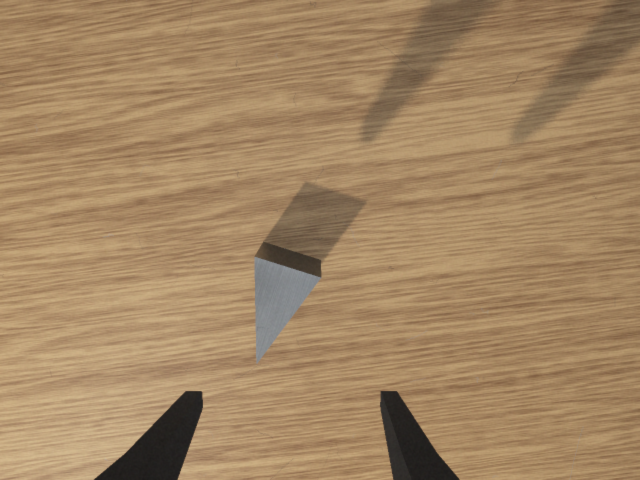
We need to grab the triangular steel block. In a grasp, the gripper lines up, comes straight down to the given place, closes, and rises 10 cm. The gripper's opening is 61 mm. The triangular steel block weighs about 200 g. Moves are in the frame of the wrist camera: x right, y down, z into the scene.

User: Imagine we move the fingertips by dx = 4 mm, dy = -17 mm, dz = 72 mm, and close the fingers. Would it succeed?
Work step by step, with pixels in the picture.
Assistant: Open fingertips: (248, 313) and (367, 313)
Their height above the table: 13 mm
Way in: clear.
The fingers overlap it by 19 mm from their tips.
Width at the pads: 14 mm
Once gripped, the pads press on it about 20° from head-on.
Weight: about 200 g
Center of mass: (280, 289), 14 mm horizontally from the middle of where it's gripped
The pads can hold that.
Answer: Yes.

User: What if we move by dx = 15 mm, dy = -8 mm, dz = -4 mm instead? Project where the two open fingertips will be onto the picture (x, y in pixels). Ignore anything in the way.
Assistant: (245, 377) and (427, 377)

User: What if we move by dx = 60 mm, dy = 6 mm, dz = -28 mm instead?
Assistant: (391, 458) and (610, 458)

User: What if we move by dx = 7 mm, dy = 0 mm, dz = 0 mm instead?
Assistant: (223, 398) and (401, 398)
